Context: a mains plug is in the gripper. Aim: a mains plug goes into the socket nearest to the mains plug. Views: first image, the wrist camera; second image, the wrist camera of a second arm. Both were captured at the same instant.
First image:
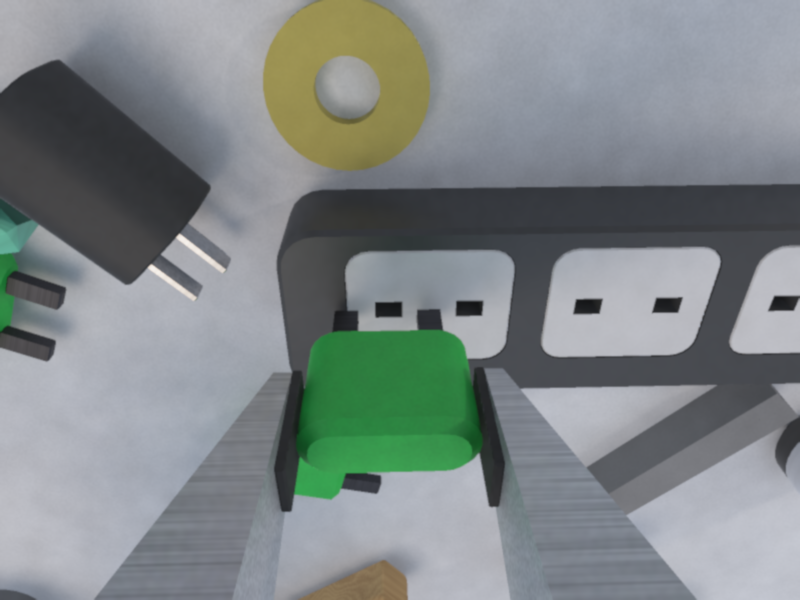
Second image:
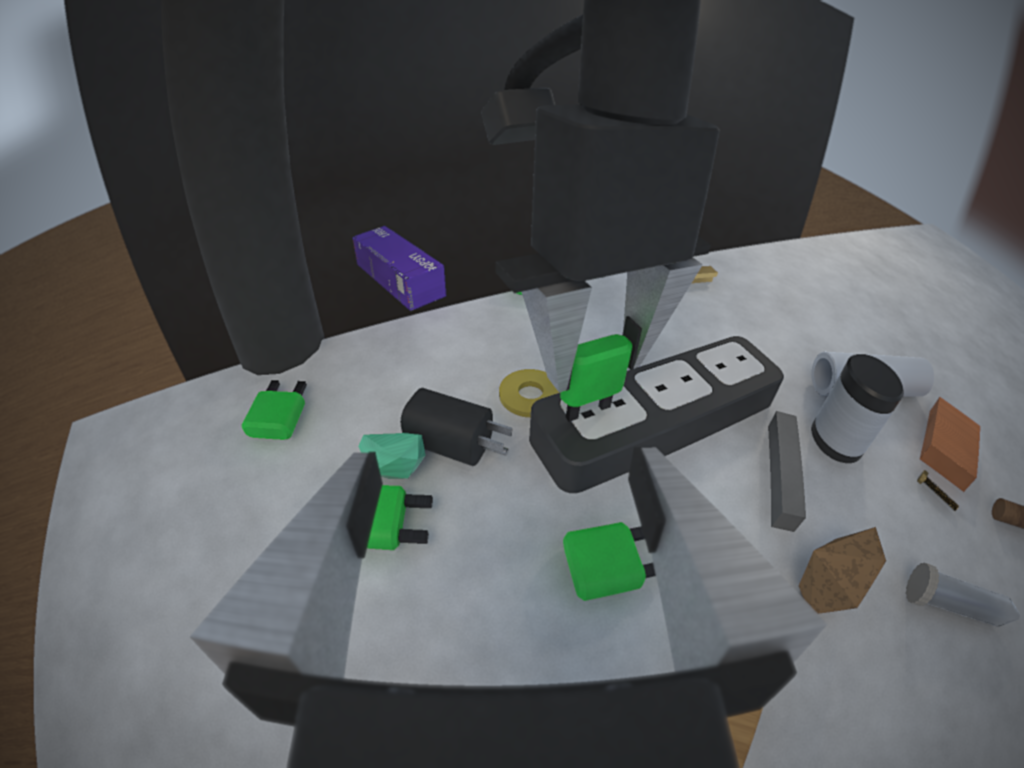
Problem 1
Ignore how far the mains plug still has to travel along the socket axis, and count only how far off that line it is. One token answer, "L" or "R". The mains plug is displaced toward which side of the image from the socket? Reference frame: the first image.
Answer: L
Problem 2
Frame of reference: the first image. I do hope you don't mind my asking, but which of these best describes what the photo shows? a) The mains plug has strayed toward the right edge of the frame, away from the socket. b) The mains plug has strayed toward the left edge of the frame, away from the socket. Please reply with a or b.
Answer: b
